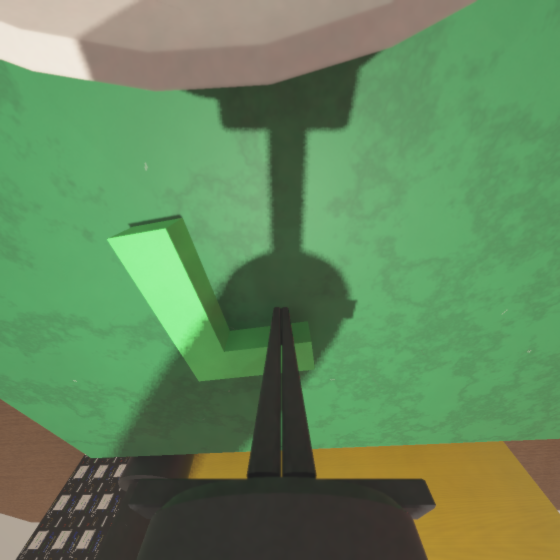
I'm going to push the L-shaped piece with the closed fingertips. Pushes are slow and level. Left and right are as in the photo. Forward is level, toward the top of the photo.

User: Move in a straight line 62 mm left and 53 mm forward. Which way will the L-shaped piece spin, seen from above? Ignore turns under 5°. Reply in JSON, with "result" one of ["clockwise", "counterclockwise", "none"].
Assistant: {"result": "counterclockwise"}

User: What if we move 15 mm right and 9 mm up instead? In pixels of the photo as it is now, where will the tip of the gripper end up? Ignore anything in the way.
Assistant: (304, 325)

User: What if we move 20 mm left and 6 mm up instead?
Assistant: (249, 322)

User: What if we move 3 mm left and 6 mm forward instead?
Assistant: (276, 309)
